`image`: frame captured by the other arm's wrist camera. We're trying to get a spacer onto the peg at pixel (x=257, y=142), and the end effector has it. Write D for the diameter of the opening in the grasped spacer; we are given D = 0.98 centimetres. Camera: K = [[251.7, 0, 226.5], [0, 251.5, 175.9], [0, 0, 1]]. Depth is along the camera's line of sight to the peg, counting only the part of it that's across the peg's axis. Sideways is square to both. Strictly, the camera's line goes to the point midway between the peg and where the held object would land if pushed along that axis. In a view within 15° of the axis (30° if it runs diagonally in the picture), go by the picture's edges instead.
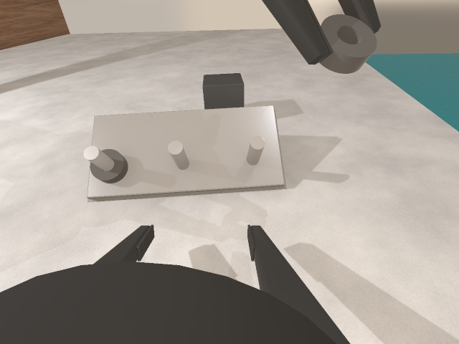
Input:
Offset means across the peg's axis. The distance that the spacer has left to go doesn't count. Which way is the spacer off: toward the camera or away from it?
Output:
Away from the camera, 24.8 mm.
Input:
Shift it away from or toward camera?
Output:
Toward
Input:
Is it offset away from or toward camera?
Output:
Away
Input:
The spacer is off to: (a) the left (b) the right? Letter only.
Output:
b
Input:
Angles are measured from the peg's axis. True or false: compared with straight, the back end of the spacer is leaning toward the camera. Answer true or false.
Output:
false
